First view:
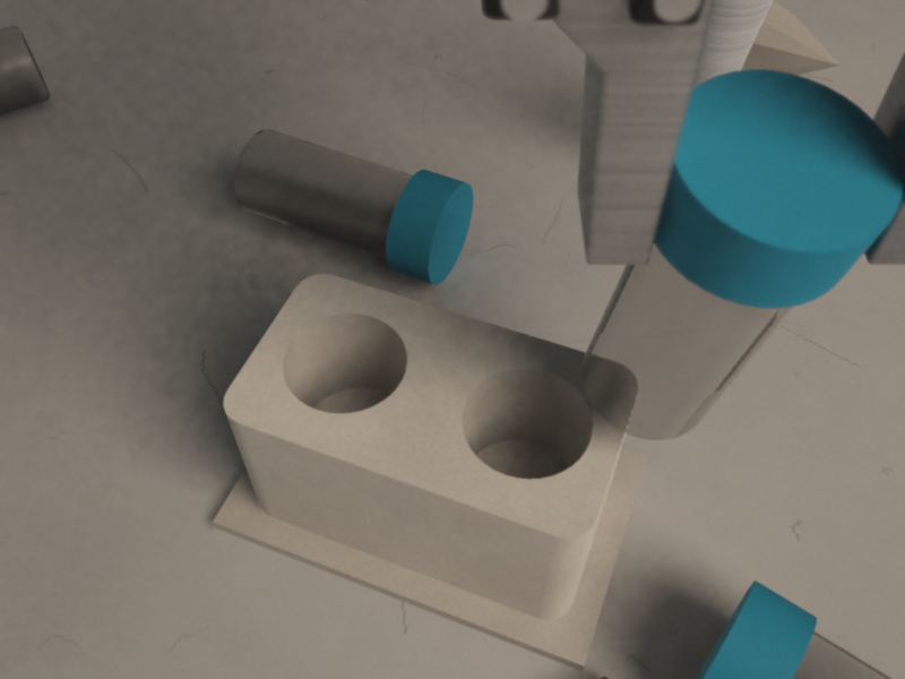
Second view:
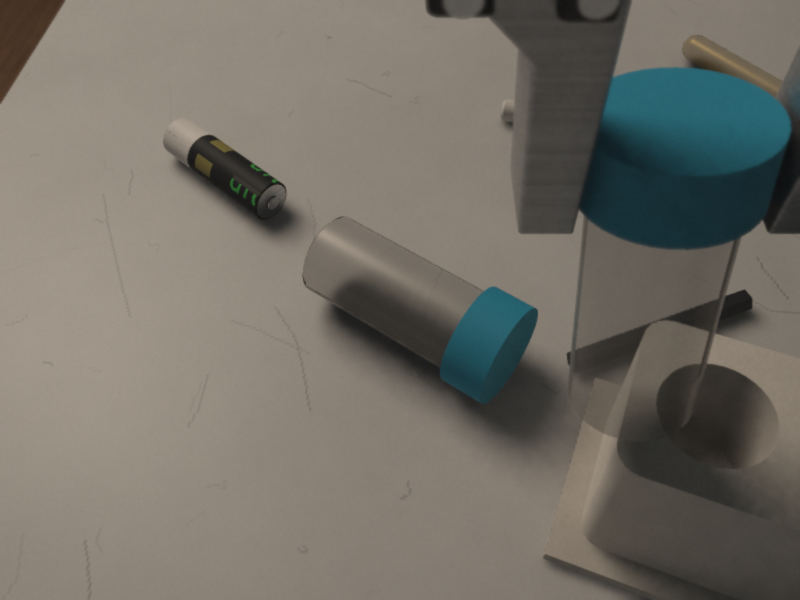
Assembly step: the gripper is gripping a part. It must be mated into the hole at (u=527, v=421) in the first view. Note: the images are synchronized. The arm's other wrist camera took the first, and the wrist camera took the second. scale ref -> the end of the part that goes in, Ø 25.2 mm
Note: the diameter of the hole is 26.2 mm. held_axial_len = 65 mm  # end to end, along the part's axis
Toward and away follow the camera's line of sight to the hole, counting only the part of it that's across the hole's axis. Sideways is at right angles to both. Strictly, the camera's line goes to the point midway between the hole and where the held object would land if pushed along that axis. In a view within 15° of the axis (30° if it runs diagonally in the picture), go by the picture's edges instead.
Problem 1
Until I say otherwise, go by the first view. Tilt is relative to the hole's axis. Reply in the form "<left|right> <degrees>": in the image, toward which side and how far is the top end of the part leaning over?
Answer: right 7

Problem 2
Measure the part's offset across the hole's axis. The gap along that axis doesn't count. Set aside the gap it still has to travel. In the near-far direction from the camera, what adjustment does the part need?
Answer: Move it nearer the camera.

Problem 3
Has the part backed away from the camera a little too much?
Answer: Yes

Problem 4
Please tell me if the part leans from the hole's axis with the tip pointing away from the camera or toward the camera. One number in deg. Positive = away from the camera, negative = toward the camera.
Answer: 7

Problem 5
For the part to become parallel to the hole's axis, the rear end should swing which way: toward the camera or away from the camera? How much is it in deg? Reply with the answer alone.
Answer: 7° away

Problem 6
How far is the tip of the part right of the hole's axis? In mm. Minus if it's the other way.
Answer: 20.8

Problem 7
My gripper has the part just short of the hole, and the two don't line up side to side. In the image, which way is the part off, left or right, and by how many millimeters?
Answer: Right, 20.8 mm
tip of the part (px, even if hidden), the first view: (645, 381)
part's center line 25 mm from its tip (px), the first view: (686, 314)
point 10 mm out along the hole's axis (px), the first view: (530, 393)
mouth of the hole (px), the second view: (717, 413)
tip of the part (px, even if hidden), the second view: (630, 394)
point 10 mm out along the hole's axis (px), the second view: (732, 390)
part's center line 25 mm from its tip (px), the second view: (645, 307)
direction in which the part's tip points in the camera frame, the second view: [0.09, 0.72, 0.69]
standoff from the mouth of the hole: 11.3 mm
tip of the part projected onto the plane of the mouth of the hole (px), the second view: (617, 420)
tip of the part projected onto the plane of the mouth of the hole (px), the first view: (635, 413)

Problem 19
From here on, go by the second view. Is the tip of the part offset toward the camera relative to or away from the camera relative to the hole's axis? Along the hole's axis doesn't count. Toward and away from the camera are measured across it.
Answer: toward

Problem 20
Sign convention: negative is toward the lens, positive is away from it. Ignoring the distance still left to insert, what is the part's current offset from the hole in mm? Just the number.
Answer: -14.0
